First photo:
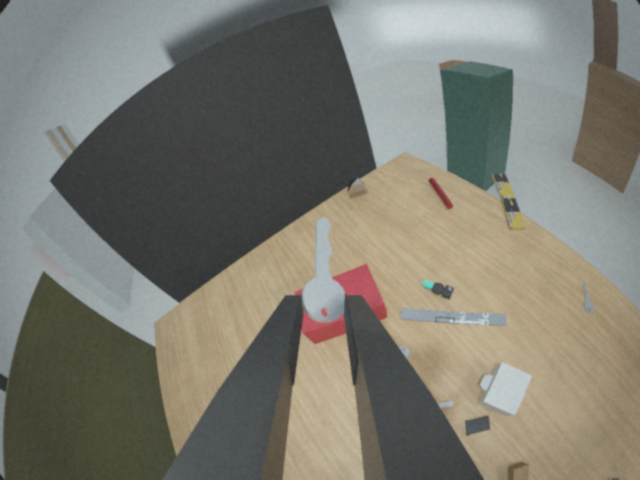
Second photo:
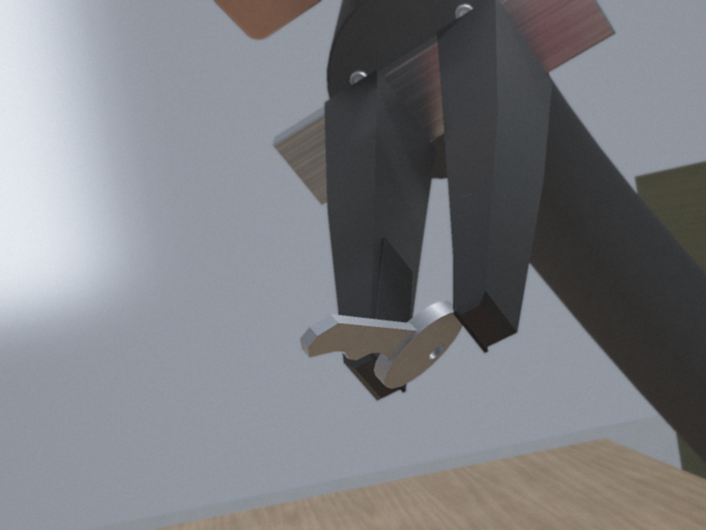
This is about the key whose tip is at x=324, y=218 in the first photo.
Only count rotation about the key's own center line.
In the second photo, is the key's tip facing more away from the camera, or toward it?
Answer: toward

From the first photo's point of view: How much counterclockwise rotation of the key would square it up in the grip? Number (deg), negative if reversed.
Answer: 22.0

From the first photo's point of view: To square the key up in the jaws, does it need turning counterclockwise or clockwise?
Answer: counterclockwise

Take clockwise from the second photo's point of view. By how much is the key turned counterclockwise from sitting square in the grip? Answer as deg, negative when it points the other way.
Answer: 22.0
